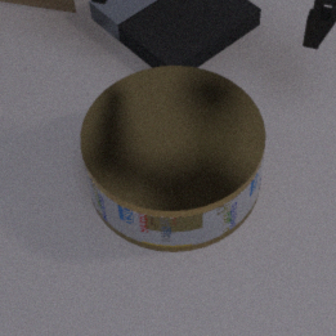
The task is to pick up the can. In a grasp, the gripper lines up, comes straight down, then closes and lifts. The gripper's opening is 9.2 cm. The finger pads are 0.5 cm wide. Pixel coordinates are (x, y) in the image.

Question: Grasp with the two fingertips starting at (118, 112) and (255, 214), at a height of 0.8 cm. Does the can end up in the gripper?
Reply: Yes.
